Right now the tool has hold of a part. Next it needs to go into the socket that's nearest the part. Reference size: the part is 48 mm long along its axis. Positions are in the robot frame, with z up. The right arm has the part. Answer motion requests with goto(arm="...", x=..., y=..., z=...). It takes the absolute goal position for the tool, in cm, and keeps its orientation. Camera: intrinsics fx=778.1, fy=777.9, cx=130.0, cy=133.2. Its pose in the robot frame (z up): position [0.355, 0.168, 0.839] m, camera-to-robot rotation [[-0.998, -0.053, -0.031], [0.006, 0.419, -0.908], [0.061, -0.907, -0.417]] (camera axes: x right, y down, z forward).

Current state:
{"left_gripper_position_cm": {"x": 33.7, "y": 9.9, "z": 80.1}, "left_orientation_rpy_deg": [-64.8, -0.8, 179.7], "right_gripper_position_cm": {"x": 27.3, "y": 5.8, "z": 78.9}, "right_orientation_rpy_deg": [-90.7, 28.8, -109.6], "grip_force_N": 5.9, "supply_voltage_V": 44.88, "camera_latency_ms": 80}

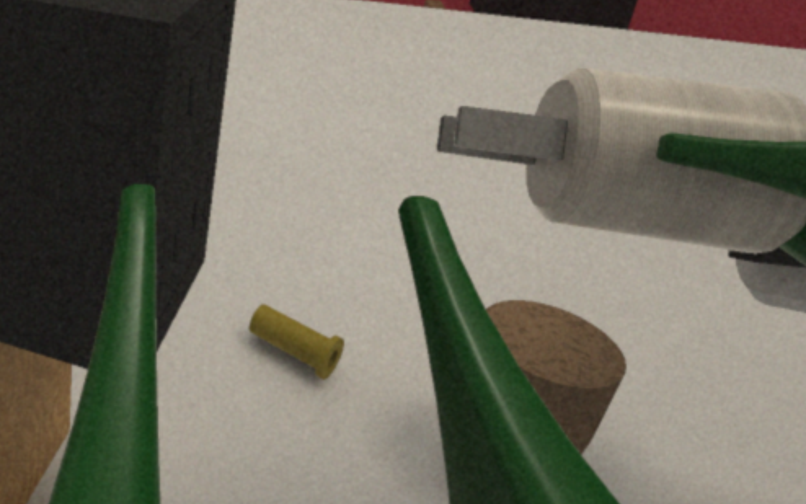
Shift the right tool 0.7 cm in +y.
goto(arm="right", x=27.3, y=6.5, z=78.9)
